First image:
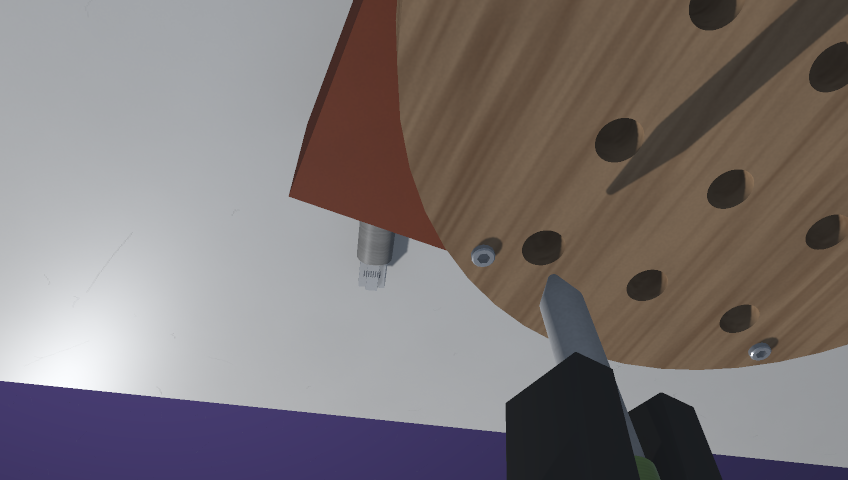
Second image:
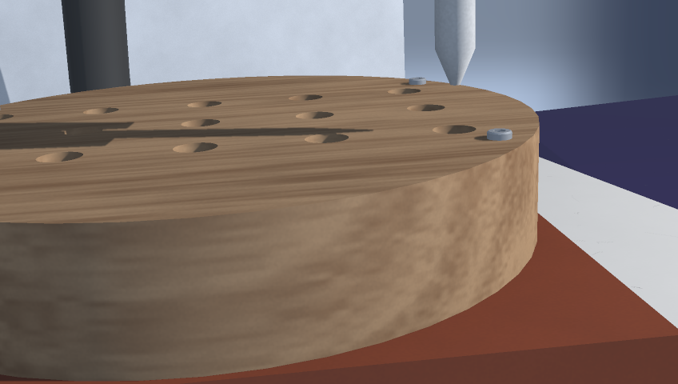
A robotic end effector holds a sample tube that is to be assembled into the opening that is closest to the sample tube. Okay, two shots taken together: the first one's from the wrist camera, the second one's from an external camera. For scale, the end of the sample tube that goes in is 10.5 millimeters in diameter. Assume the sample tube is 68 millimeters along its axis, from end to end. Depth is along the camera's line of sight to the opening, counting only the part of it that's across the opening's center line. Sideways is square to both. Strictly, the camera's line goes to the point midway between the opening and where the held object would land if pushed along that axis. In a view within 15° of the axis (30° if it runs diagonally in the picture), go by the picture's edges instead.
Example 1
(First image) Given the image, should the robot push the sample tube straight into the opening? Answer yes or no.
Yes. It's lined up and straight, so push it straight in.
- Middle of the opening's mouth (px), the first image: (543, 248)
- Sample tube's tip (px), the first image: (553, 278)
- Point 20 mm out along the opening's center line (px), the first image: (561, 297)
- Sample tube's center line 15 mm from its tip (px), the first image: (567, 319)
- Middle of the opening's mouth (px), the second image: (454, 129)
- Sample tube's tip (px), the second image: (455, 84)
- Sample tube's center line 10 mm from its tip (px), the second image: (455, 46)
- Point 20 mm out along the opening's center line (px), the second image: (453, 54)
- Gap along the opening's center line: 12.1 mm
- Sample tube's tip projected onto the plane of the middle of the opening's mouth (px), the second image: (455, 129)
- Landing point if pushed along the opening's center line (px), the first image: (543, 249)
